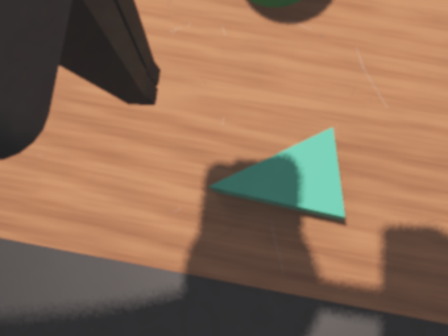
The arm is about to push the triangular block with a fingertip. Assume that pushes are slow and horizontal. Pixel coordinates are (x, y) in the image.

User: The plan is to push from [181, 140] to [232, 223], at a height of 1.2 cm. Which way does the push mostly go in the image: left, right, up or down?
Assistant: down

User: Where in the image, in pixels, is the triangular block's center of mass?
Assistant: [296, 179]

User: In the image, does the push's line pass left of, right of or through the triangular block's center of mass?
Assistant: Left of it

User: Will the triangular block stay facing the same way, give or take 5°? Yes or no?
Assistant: No
